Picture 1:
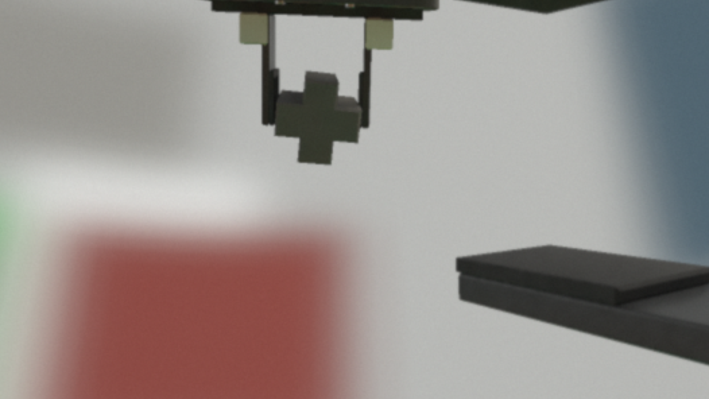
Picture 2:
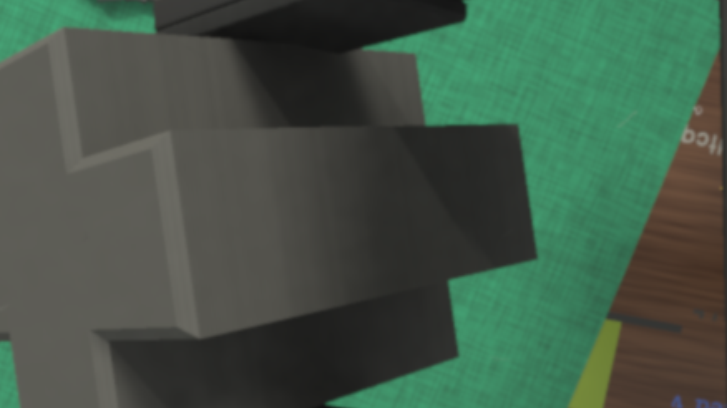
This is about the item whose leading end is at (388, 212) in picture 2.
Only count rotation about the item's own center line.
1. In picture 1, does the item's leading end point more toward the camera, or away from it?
toward
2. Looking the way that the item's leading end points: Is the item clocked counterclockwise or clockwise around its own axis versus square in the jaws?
counterclockwise
